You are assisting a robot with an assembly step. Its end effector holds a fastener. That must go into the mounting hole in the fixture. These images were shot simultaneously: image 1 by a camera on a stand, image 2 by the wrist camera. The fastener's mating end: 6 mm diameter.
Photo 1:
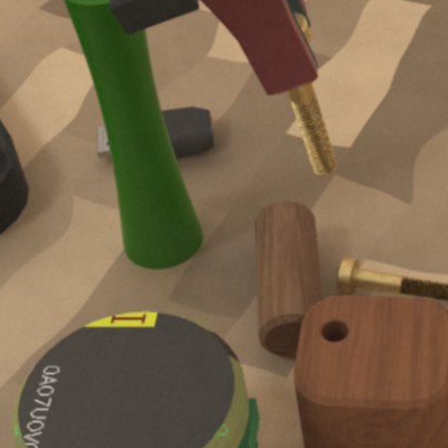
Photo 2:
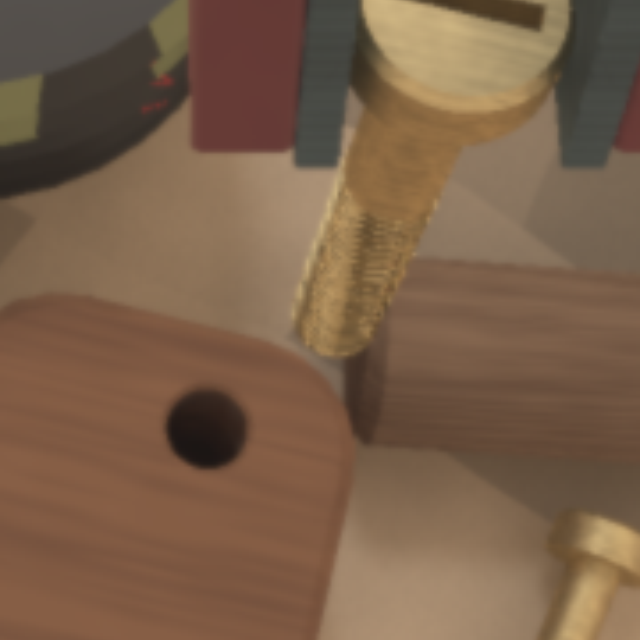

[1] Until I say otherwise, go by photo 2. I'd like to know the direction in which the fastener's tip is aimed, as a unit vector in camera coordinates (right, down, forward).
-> [-0.08, 0.28, 0.96]
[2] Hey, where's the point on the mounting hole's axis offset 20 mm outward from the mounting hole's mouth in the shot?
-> (230, 387)
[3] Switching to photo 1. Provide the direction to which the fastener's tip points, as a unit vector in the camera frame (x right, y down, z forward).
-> [0.18, 0.66, 0.72]
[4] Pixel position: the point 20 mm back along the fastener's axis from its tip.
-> (305, 104)
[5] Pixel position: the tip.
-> (325, 167)
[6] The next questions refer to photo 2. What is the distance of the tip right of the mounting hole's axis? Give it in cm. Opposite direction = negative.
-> 0.31
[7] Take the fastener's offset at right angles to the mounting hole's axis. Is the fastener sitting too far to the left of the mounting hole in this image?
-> No
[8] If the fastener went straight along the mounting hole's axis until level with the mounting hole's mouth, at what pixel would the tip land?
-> (240, 450)
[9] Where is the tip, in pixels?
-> (334, 317)
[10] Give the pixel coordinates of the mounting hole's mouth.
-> (207, 428)
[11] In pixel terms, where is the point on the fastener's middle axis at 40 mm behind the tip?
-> (456, 24)
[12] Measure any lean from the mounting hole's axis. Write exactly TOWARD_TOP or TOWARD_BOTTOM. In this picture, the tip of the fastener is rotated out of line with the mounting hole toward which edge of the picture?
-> TOWARD_BOTTOM
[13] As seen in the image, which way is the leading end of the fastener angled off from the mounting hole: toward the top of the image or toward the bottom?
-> bottom
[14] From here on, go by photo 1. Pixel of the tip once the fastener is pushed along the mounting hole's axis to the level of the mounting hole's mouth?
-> (340, 320)
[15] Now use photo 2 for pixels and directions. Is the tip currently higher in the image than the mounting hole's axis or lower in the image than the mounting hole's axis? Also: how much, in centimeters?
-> lower, 0.20 cm
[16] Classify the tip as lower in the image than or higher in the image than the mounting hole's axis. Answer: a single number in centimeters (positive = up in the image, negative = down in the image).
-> -0.20
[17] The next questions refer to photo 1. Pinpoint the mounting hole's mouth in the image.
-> (334, 330)
